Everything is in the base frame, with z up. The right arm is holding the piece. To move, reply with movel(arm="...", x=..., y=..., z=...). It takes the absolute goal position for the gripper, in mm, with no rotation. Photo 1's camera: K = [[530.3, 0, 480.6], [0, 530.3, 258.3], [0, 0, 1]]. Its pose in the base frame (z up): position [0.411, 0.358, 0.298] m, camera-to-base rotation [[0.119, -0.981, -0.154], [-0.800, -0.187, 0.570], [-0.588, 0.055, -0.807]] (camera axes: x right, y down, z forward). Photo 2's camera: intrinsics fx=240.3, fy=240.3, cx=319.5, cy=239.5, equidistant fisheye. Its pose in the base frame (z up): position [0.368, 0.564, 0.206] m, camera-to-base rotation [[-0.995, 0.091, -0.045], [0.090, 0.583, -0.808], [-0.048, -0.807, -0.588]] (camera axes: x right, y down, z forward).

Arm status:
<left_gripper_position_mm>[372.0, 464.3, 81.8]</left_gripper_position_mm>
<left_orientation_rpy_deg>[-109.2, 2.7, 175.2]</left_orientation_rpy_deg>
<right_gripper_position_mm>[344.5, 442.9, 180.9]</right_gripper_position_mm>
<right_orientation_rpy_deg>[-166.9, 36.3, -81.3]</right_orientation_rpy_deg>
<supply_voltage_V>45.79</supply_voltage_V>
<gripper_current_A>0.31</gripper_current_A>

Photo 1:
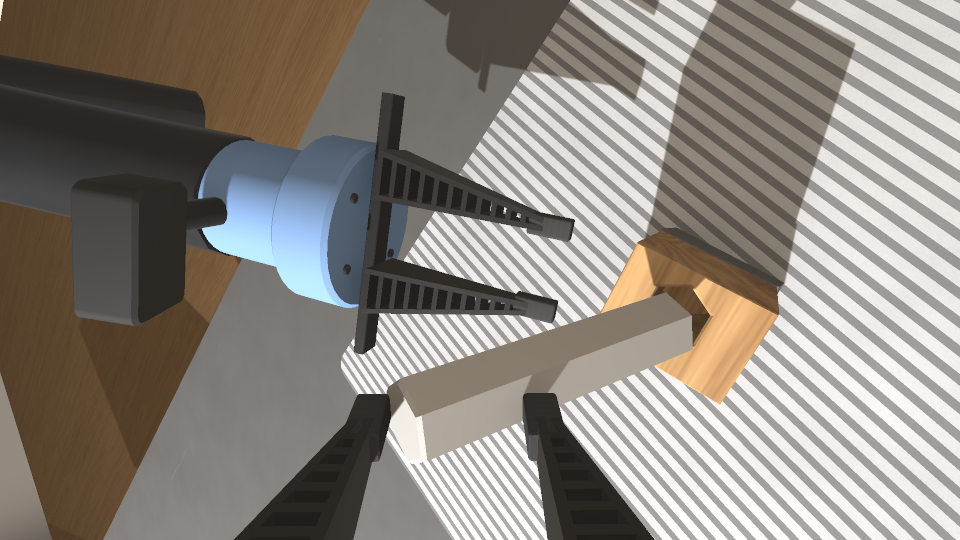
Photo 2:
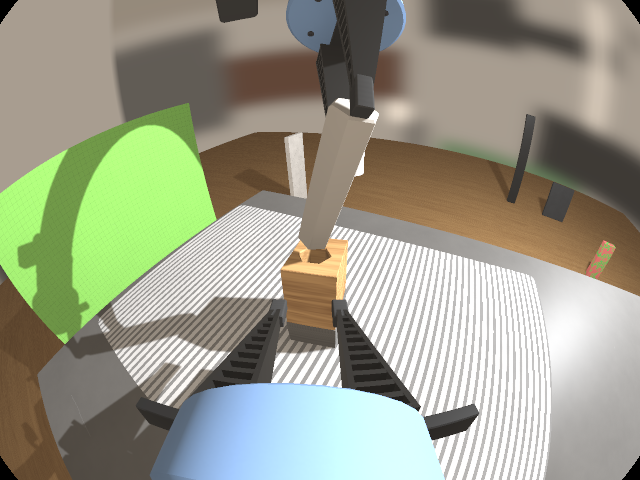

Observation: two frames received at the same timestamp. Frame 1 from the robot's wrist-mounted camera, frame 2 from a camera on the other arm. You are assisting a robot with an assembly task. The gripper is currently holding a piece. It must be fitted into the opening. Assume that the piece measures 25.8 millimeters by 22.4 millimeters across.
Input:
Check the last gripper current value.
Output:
0.31 A
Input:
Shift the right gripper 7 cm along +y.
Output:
movel(arm="right", x=344.5, y=512.9, z=180.9)
